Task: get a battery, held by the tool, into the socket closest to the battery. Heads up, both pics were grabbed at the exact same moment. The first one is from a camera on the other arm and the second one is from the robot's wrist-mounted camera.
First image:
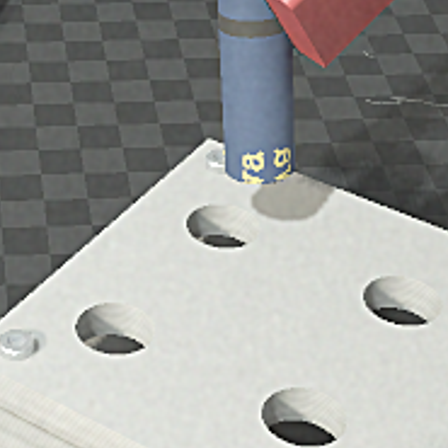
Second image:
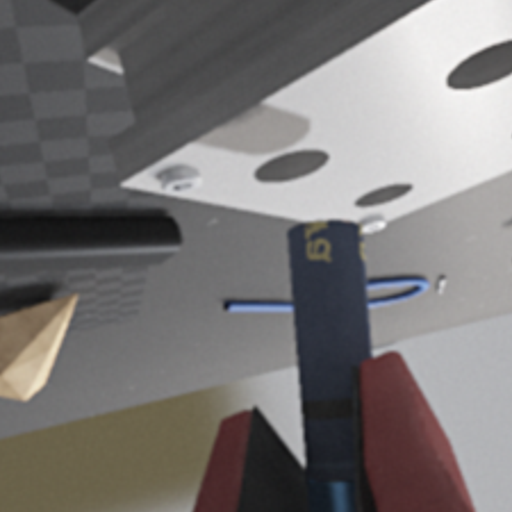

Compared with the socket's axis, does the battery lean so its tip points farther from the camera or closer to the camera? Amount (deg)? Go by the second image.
2 degrees closer
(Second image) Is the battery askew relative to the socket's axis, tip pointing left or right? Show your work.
Tip at (324, 227)
30 mm back along its center line: (341, 444)
If it were straight, that would be at (381, 438)
The difference has a component of 40.5 px left
At about 7.31 px/mm, that's 40.5 / 7.31 = 5.5 mm
Its tail end leans asin(5.5 / 30) = 11° that way, so its tip points right
Final answer: right
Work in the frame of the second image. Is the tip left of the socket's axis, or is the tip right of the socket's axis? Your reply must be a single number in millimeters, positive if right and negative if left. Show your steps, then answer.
Tip at (324, 227), socket at (291, 167)
Gap along the axis ≈ 10.8 mm
Pushed straight in, it lands at (304, 152)
Its miss has a component of 16.1 px right
Scale that way ≈ 7.07 px/mm
Offset = 16.1 / 7.07 = 2.3 mm
Final answer: 2.3
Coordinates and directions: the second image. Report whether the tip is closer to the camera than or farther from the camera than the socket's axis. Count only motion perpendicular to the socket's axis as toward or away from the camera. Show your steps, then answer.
The second image: tip at (324, 227), socket at (291, 167)
The first image: tip at (260, 170), socket at (223, 225)
Let g be the gap along the axis, d the offset away from the second image's camera, and s the offset to the right in the second image
s ≈ 2.3 mm
In the second image it looks 8.7 mm out along the axis: 0.94 g + 0.34 d = 8.7
In the first image it looks 4.7 mm across the axis (right is positive): -0.82 d + 0.57 s = 4.7
Solving: g = 10.8 mm, d = -4.1 mm
Final answer: closer
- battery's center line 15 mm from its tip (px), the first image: (257, 78)
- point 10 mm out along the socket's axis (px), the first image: (228, 173)
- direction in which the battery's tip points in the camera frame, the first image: [0.10, 0.87, 0.49]
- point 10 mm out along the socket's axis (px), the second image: (309, 233)
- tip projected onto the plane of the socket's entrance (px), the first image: (253, 227)
